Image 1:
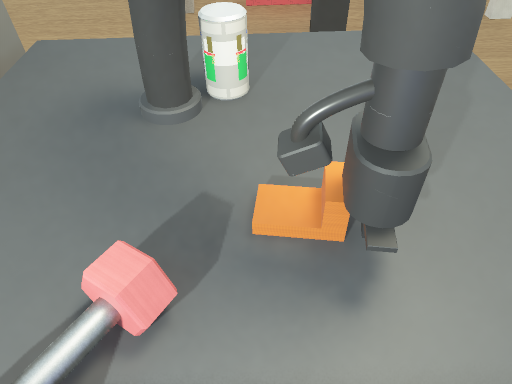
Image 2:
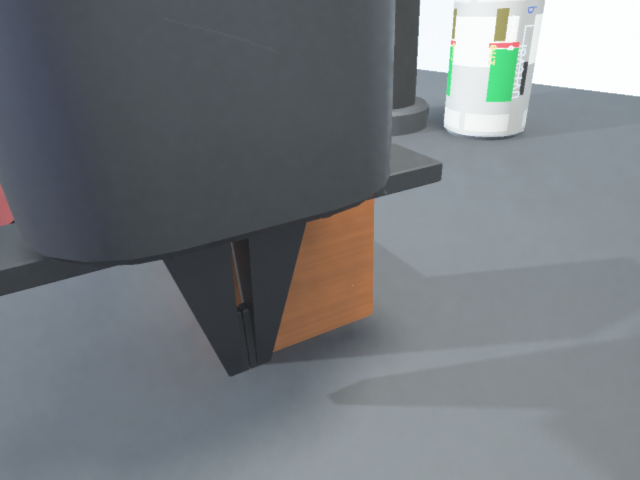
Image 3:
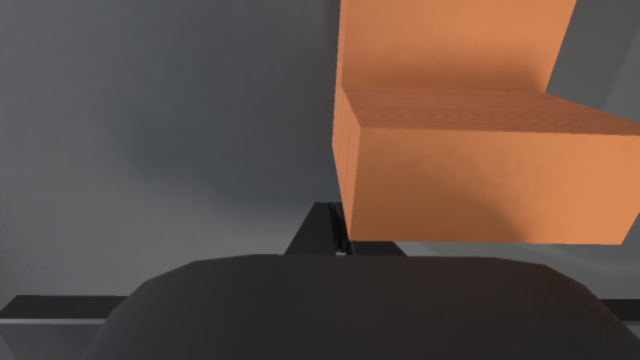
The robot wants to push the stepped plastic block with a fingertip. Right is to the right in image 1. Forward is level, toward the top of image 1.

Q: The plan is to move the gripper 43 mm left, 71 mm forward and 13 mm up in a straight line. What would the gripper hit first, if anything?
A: The stepped plastic block
